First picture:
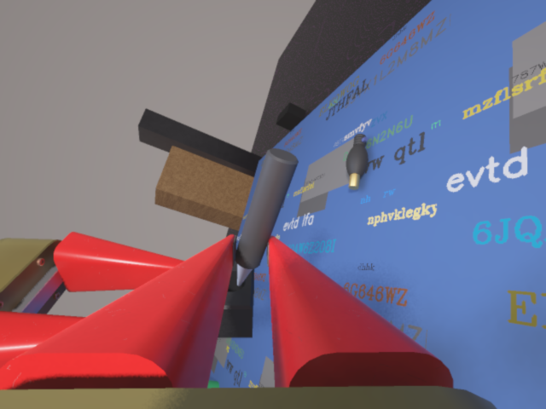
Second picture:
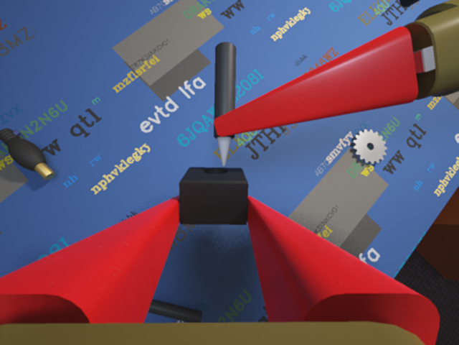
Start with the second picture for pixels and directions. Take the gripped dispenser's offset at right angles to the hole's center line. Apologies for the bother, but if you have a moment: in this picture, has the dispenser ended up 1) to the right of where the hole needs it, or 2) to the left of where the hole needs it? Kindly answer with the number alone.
1
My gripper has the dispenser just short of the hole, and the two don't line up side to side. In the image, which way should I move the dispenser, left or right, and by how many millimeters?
Left, 5.6 mm
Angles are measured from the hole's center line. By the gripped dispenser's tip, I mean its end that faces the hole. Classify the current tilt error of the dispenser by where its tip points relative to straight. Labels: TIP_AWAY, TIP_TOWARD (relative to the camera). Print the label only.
TIP_TOWARD
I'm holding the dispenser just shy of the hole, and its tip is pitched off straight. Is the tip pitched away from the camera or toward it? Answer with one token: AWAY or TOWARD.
TOWARD
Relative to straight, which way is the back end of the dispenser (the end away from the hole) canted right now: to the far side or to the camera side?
Far side
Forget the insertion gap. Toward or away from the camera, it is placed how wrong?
Too far away from the camera
